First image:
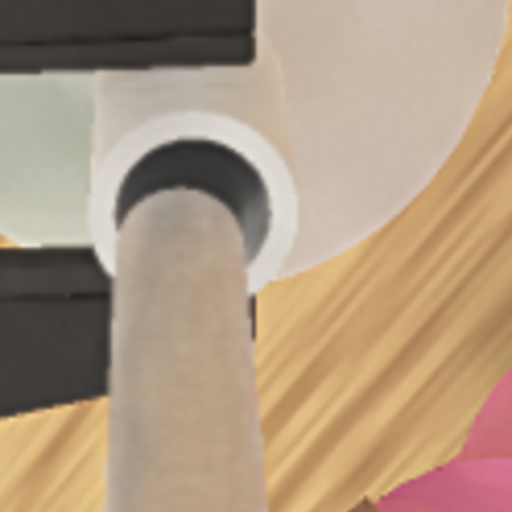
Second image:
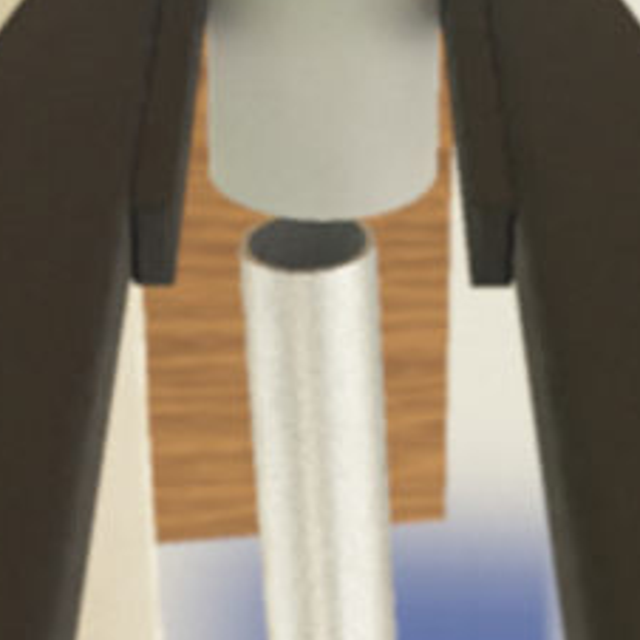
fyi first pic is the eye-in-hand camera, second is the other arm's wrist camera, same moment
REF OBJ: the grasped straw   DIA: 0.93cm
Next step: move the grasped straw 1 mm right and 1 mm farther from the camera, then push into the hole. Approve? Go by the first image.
Not yet. That move goes the wrong way. Tilt the grasped straw's back end 3 deg farther from the camera, pivoting on its tip. Shift the grasped straw 1 mm right and 1 mm closer to the camera. Then push it straight in.
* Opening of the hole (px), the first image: (192, 214)
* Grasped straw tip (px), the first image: (180, 251)
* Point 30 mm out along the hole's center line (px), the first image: (196, 368)
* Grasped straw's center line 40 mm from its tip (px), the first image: (184, 443)
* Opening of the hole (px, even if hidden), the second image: (322, 167)
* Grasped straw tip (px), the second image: (307, 240)
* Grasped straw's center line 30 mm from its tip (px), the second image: (329, 606)
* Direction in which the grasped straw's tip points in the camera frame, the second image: [-0.05, -0.94, -0.33]
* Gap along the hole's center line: 5 mm
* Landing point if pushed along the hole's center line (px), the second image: (307, 173)
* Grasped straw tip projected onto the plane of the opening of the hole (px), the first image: (179, 227)
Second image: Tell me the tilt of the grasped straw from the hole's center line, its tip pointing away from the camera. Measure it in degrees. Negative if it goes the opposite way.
0
